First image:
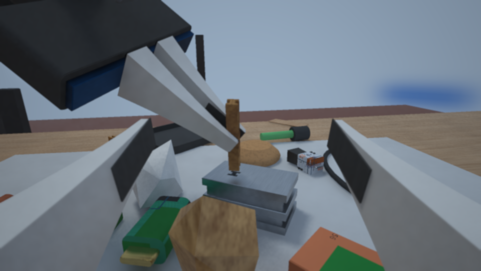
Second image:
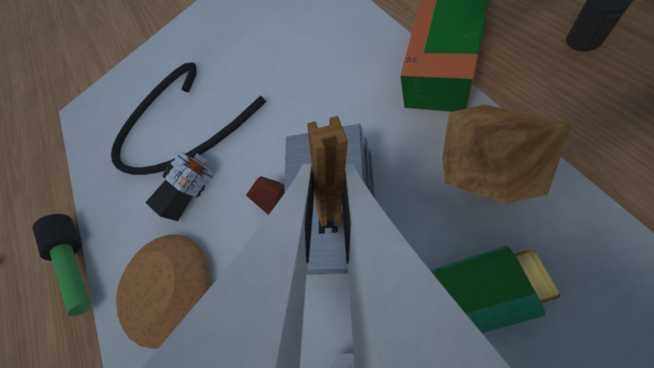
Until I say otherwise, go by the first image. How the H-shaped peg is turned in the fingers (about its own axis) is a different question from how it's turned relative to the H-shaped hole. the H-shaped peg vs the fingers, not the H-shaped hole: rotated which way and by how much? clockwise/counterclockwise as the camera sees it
counterclockwise, 17°
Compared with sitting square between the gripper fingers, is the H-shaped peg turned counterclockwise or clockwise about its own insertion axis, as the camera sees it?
Counterclockwise
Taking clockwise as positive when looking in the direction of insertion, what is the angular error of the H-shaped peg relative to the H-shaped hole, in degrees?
-17°
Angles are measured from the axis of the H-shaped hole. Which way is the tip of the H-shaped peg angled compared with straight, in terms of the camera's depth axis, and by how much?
Away from the camera, 19°
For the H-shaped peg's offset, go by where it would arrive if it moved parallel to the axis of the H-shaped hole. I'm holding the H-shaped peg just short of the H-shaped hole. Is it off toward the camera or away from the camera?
It's off toward the camera.
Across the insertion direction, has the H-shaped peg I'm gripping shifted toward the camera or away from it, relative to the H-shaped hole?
It has shifted toward the camera.
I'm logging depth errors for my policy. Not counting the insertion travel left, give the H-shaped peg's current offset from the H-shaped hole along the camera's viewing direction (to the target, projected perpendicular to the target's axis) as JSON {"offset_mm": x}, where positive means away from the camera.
{"offset_mm": -3.1}
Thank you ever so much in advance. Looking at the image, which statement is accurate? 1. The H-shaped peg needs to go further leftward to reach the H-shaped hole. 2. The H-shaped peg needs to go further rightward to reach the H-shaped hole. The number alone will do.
1
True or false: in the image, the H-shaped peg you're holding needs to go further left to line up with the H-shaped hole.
True
